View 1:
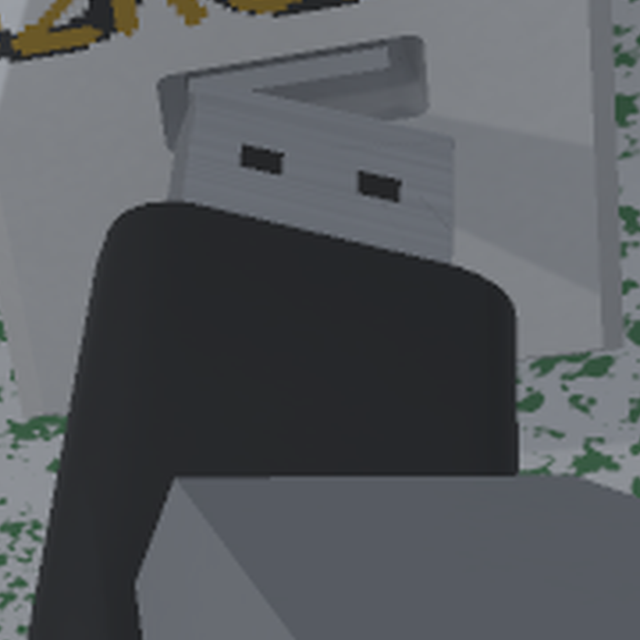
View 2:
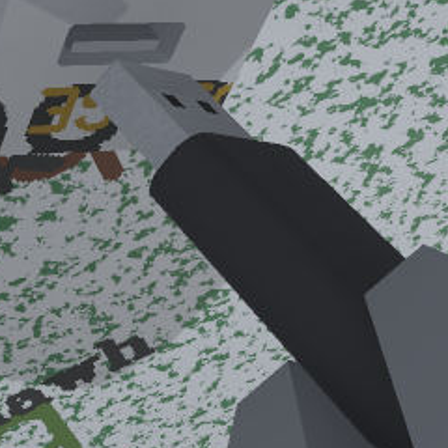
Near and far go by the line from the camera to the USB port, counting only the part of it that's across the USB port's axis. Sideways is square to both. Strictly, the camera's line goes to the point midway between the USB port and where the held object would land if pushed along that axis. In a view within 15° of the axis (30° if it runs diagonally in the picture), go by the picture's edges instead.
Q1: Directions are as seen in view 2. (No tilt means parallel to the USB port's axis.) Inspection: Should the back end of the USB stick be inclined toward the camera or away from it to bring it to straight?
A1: The back end should be inclined 8° toward the camera.

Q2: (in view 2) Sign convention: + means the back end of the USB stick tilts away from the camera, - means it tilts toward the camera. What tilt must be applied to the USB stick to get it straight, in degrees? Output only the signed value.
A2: -8

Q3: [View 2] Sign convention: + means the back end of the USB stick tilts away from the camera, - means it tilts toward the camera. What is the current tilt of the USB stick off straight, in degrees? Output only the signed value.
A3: +8

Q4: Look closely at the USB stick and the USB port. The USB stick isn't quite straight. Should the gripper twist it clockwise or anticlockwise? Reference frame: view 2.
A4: anticlockwise

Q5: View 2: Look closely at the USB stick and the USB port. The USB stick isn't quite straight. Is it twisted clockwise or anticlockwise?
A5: clockwise

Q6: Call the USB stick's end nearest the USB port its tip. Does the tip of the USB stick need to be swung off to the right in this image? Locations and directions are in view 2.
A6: Yes.

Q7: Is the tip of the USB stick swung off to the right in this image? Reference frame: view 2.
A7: No.

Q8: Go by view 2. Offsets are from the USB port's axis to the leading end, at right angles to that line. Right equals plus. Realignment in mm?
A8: 1 mm
